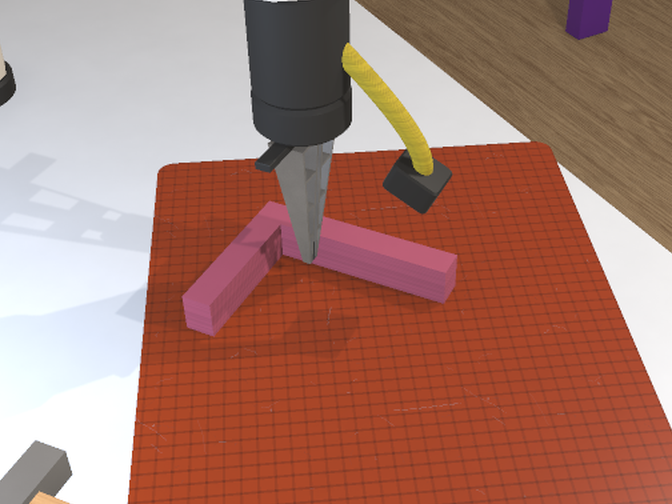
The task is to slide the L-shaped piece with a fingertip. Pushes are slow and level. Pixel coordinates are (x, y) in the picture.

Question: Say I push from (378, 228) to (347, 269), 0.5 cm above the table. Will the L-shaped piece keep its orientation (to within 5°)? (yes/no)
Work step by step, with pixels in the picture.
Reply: In the picture, it goes mostly down.
The center of mass is at (308, 259). Projected to the push's height, it's at (308, 270).
The push's line passes right of the center of mass.
Pushing down, right of the center of mass, turns it clockwise.
Answer: no
